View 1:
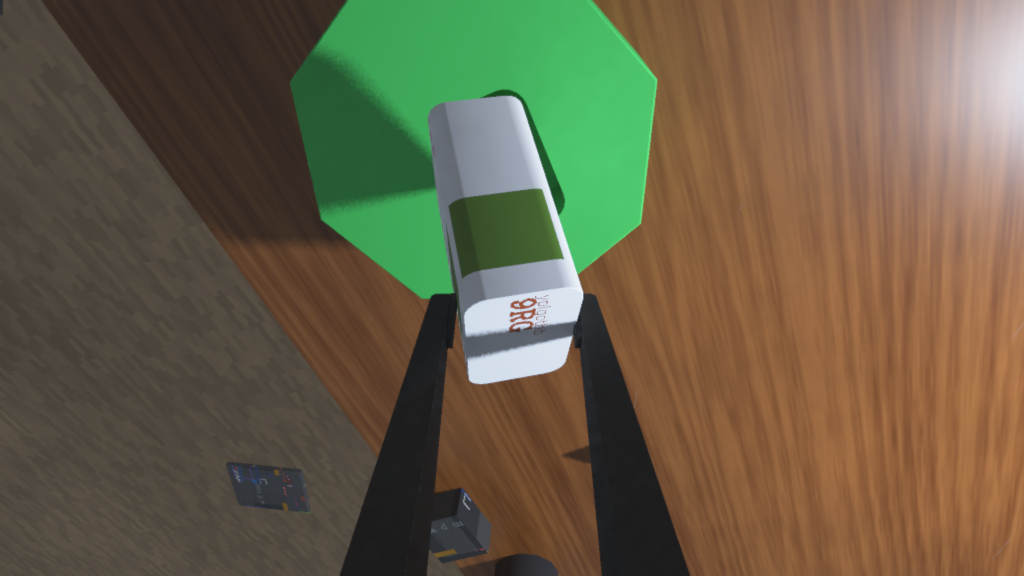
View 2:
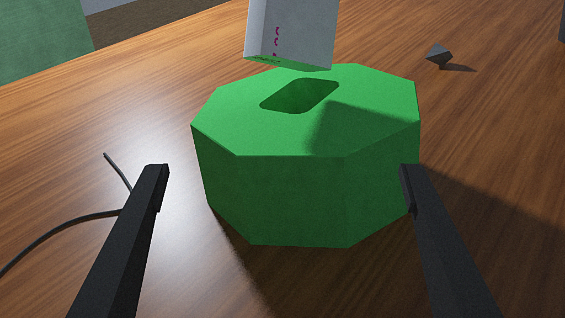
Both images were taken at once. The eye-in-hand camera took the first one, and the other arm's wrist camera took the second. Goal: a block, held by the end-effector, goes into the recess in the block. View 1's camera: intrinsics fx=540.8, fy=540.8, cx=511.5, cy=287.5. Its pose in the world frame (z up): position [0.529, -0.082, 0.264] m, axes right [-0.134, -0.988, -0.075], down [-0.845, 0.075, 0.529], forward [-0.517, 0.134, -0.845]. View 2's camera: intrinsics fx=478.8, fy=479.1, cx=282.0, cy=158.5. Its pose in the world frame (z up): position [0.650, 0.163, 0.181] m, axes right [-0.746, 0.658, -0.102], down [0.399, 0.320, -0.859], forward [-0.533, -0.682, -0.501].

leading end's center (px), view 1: x=476, y=158
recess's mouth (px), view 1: x=503, y=168
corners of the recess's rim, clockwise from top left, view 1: x=430, y=119, x=517, y=81, x=571, y=212, x=491, y=241
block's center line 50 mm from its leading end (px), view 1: x=505, y=278
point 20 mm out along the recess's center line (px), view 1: x=498, y=187
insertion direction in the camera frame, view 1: [0.07, -0.53, 0.85]
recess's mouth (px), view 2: x=300, y=94
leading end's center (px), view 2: x=287, y=64
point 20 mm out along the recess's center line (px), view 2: x=297, y=64
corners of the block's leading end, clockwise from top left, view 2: x=239, y=58, x=265, y=54, x=335, y=70, x=305, y=72
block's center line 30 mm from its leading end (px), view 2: x=293, y=13
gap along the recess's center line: 25.3 mm
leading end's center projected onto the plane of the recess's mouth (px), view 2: x=291, y=102
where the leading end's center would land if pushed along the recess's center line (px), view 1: x=485, y=137
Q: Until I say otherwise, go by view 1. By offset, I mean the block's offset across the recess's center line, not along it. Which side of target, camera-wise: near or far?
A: Near.
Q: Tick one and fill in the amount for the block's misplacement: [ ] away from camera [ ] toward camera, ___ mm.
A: Toward camera, 9.3 mm
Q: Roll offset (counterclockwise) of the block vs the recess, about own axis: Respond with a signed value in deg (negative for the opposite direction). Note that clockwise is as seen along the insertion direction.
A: -24
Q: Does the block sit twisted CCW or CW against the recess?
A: It sits twisted 24° CW.
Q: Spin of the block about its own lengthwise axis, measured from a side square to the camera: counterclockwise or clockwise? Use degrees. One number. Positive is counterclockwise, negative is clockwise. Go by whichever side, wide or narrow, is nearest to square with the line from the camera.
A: -9
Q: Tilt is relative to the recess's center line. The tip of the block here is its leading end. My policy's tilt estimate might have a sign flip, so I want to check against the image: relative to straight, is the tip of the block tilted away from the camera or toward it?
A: The tip is tilted toward the camera.
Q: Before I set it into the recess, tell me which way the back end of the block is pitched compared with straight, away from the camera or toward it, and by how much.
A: Away from the camera by 20°
